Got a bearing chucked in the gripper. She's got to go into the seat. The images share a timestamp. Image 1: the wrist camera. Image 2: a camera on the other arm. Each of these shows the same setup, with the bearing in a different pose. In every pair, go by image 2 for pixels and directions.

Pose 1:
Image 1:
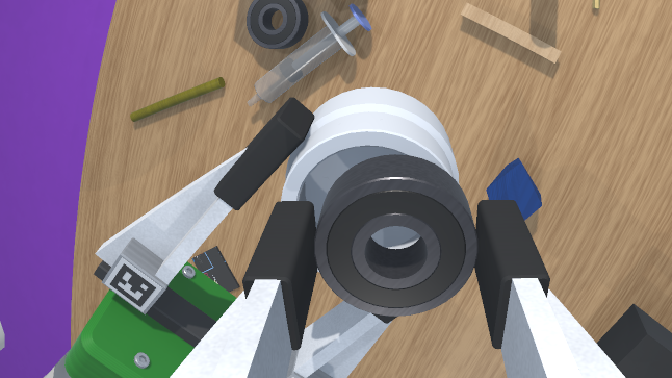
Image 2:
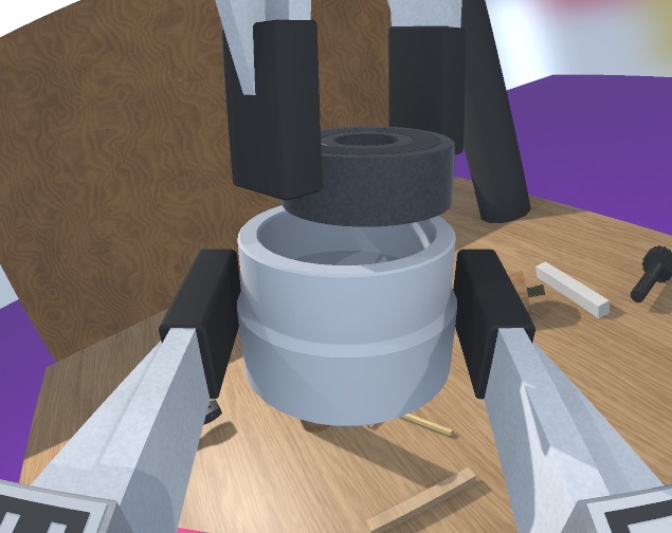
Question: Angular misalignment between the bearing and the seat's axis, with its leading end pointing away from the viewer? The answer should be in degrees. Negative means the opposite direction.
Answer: 0
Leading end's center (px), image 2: x=367, y=198
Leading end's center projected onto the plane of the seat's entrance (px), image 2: x=366, y=220
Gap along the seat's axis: 4.7 mm

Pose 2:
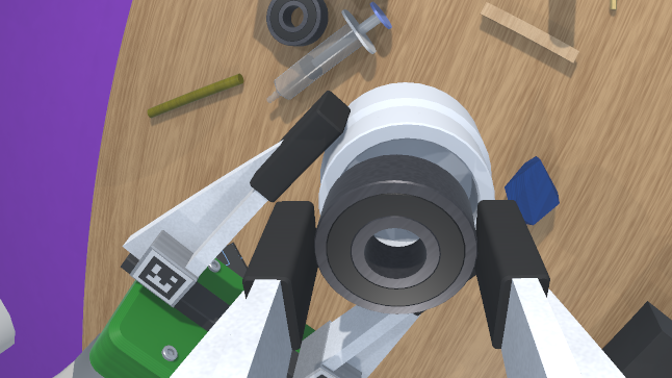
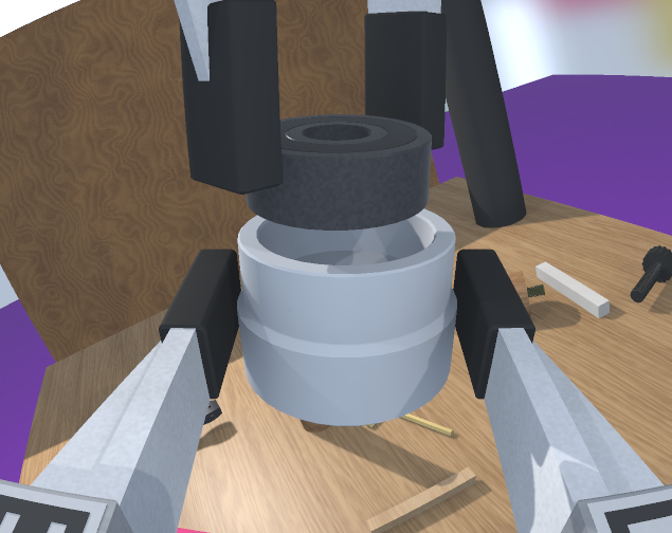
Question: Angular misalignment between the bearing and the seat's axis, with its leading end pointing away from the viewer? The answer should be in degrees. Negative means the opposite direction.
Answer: 3
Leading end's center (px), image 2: x=337, y=193
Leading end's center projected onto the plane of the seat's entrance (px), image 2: x=337, y=231
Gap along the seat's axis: 7.4 mm

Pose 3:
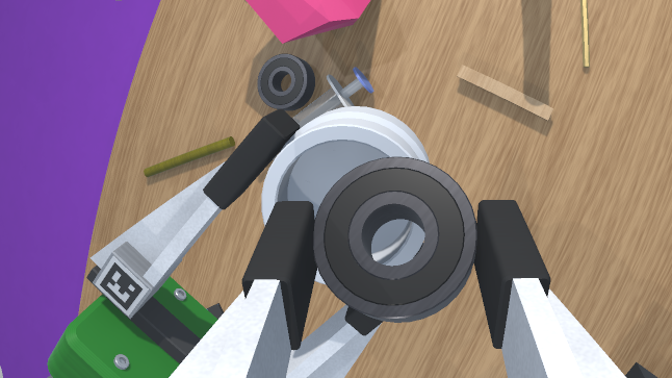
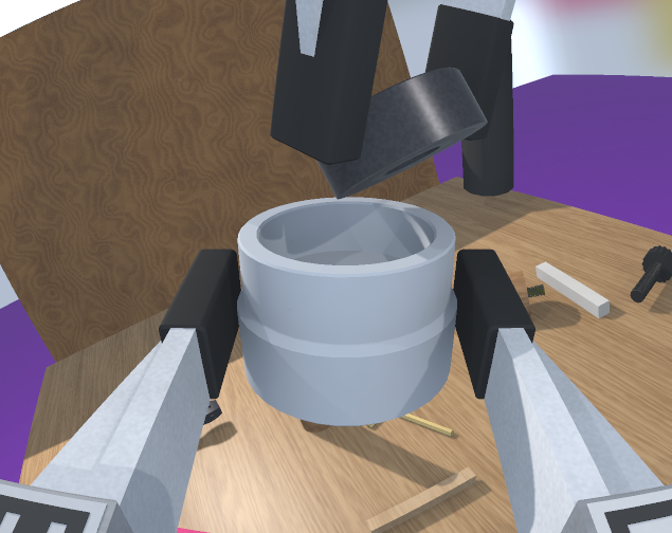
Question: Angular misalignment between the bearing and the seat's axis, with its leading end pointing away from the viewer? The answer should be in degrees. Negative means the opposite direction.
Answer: -19
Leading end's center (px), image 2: x=412, y=160
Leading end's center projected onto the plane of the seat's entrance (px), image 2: x=410, y=217
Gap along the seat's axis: 11.9 mm

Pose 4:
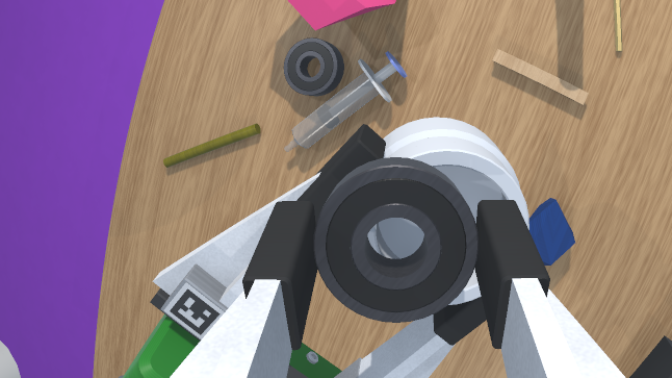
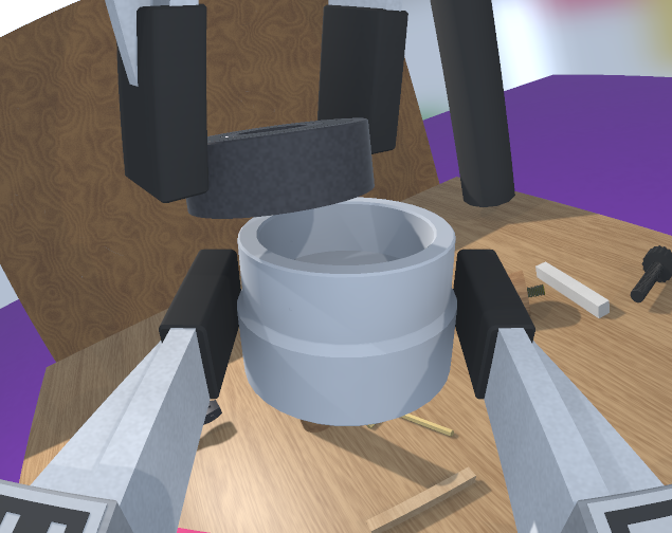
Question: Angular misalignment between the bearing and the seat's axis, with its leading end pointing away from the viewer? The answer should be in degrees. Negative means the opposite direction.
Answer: -6
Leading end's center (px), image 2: x=280, y=194
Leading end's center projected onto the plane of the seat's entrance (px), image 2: x=283, y=238
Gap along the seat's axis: 8.5 mm
